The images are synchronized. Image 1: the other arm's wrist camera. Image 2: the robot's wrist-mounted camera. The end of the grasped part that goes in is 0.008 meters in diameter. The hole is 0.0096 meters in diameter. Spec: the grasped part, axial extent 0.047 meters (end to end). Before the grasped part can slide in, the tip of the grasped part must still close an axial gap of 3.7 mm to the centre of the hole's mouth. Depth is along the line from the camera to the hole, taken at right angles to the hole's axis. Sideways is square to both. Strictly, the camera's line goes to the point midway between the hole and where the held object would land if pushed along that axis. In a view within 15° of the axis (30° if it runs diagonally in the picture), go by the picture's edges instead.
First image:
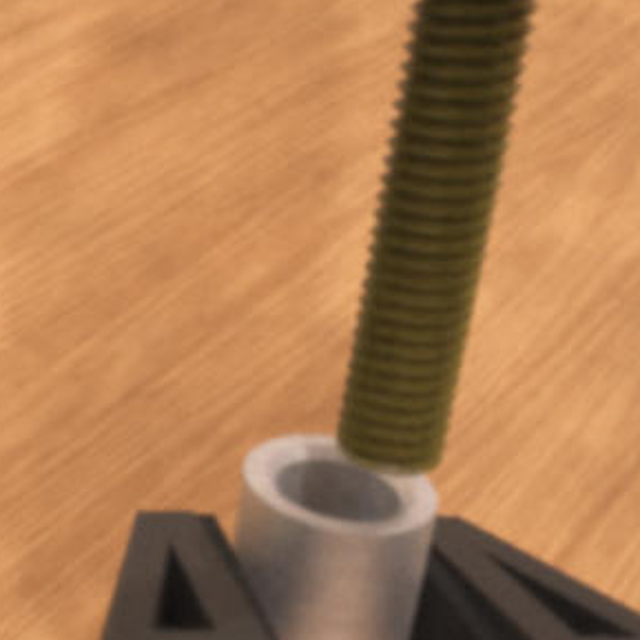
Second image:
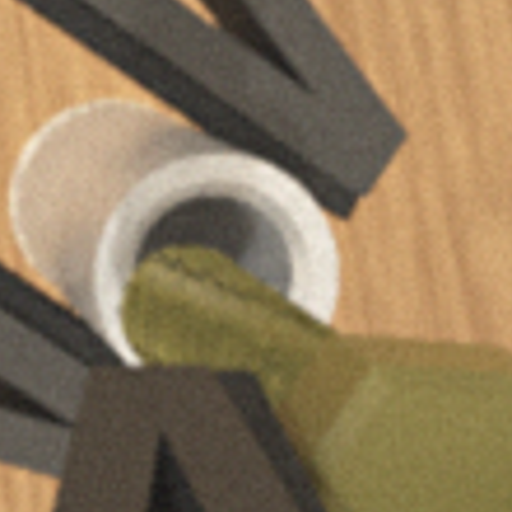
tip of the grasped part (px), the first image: (387,451)
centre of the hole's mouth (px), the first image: (338,481)
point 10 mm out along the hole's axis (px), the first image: (359,367)
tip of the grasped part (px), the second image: (185,311)
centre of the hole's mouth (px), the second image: (216,277)
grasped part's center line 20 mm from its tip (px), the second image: (276,385)
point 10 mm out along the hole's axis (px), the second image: (260,307)
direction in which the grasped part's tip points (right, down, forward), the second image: [-0.03, -0.04, 1.00]
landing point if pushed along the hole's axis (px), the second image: (171,300)
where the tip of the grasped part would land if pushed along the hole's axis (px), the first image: (379,492)
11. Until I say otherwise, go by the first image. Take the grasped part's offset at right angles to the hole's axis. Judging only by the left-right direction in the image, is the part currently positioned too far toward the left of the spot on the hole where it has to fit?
No
